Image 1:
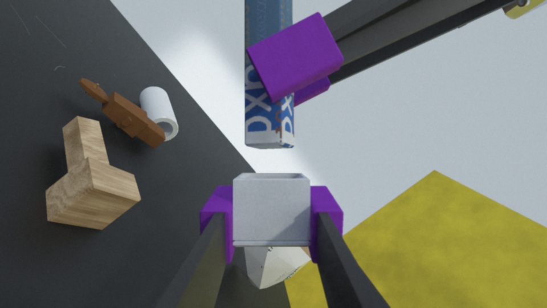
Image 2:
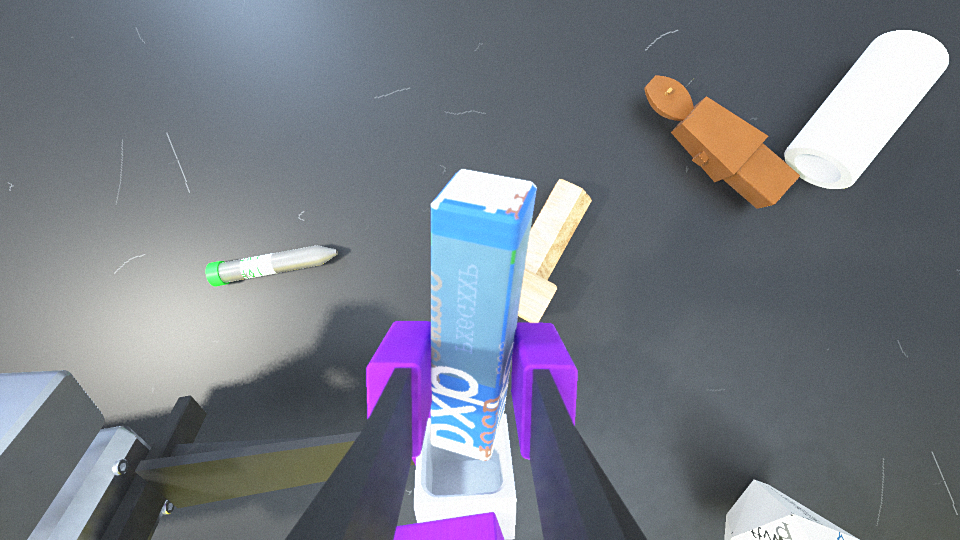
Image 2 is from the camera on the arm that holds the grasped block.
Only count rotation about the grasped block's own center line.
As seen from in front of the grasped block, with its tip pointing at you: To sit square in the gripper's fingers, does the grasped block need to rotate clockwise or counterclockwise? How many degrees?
Clockwise, 16 deg

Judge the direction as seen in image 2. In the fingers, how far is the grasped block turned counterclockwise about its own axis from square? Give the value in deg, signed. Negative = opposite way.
-16

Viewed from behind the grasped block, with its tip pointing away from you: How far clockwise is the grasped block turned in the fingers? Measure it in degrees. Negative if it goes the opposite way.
16

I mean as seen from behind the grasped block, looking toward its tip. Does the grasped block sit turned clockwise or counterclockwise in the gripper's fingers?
Clockwise
